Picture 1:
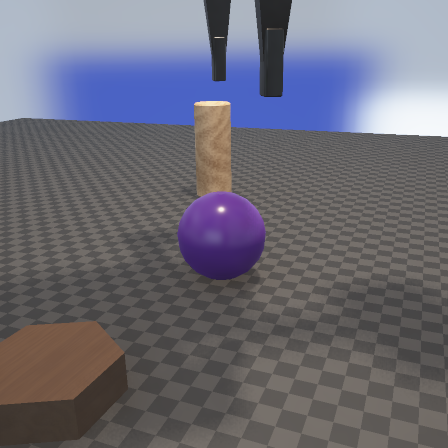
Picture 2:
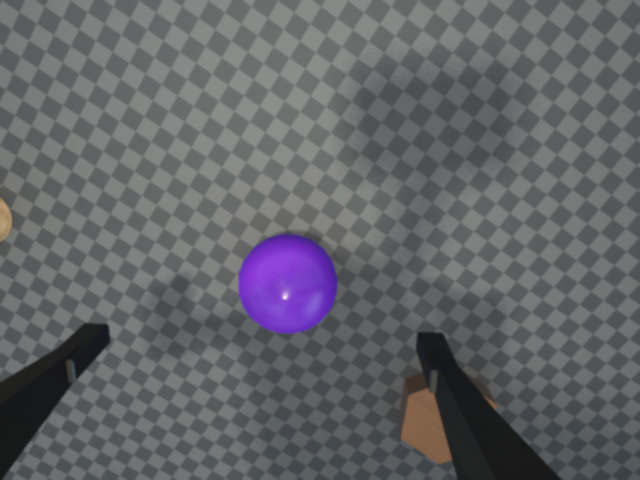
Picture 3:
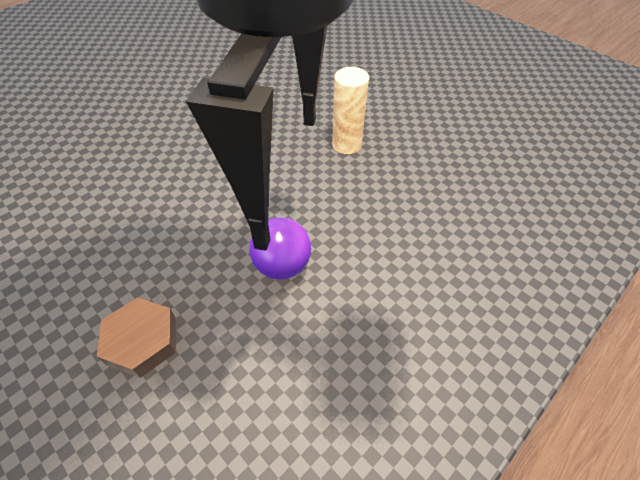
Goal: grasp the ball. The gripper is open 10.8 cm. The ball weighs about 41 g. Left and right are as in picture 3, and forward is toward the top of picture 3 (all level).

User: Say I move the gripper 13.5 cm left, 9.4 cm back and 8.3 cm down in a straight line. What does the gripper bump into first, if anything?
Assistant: Nothing
